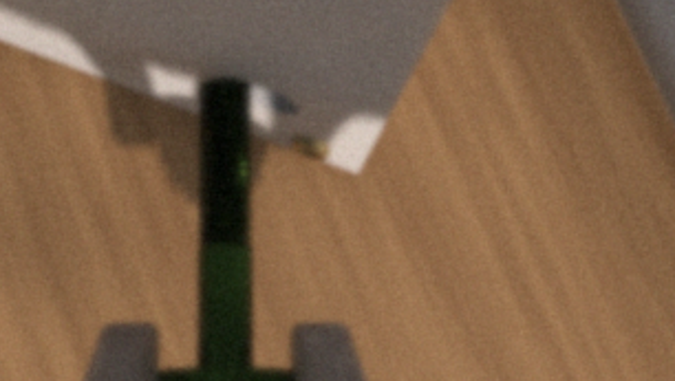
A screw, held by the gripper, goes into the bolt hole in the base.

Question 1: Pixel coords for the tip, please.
(225, 85)

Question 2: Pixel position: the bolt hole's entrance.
(268, 99)

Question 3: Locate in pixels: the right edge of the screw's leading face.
(251, 86)

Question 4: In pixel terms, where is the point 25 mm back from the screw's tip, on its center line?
(225, 364)

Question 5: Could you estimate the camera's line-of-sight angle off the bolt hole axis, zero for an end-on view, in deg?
74.2°

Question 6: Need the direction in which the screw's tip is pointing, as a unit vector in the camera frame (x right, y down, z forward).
[0.00, -0.97, 0.24]

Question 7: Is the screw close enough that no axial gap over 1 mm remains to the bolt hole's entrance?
Yes

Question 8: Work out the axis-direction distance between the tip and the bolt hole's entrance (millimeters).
1 mm

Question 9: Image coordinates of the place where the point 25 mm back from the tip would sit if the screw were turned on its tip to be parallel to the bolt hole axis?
(119, 344)

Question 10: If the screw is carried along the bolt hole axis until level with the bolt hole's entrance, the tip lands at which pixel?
(229, 75)

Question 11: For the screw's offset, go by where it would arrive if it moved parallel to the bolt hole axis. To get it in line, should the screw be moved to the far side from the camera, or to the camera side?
To the far side from the camera, 3 mm.

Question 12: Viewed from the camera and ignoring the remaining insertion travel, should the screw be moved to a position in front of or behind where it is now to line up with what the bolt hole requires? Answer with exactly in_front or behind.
behind

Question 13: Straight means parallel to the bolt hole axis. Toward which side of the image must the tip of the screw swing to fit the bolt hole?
Right

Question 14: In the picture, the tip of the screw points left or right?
left

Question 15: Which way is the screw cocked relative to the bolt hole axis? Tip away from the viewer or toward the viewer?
Away

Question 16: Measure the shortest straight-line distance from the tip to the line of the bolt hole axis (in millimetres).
5 mm
